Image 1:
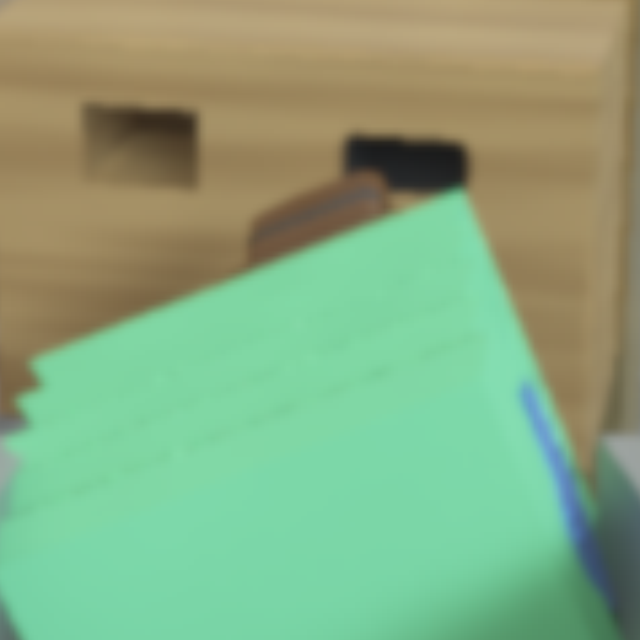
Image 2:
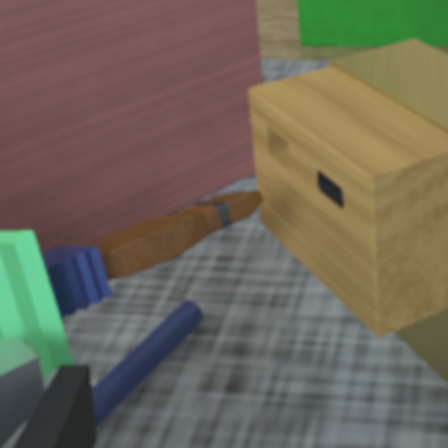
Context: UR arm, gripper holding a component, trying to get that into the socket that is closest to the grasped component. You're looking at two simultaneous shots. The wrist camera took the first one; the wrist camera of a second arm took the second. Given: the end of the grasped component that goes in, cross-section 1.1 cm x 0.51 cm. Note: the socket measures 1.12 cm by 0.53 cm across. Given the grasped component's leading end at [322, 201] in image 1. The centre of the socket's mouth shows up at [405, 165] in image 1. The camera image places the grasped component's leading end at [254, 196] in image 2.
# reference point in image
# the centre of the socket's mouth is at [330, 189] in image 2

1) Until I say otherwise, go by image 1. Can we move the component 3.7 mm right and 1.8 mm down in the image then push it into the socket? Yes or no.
No. Tilt the component's back end 13° left and 2° down in the image, pivoting on its tip. Turn it 23° clockwise, as seen from its back end. Then make that move, and slide it straight in.

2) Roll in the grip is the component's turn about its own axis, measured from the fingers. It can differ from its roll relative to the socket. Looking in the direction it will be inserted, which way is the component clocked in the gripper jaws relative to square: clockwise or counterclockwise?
Counterclockwise

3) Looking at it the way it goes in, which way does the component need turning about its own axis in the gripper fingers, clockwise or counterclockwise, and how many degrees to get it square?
23° clockwise
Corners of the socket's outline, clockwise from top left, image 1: [342, 131], [470, 140], [468, 198], [342, 189]
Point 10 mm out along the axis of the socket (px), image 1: [382, 202]
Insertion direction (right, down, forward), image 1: [0.20, -0.30, 0.93]
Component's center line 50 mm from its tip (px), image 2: [25, 295]
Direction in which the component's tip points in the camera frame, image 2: [0.72, -0.25, 0.65]
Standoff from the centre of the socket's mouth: 15.8 mm
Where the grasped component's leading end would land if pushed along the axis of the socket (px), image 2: [320, 174]
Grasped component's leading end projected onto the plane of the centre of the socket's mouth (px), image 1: [363, 142]

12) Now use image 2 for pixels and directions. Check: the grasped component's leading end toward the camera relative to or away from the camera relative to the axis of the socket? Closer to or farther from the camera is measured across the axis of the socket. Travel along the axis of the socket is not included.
Away

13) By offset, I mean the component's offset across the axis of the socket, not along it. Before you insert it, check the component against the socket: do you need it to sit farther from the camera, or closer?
Closer
